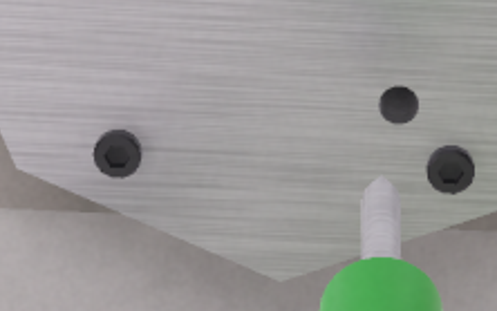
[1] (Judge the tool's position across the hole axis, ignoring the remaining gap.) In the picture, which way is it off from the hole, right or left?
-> left

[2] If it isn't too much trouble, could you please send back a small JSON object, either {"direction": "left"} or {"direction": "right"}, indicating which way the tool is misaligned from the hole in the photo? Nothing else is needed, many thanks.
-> {"direction": "left"}

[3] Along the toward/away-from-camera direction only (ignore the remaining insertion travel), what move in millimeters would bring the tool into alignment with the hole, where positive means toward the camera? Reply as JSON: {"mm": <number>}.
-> {"mm": 0.9}

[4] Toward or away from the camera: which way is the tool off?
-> Away from the camera

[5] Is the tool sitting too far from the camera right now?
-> Yes
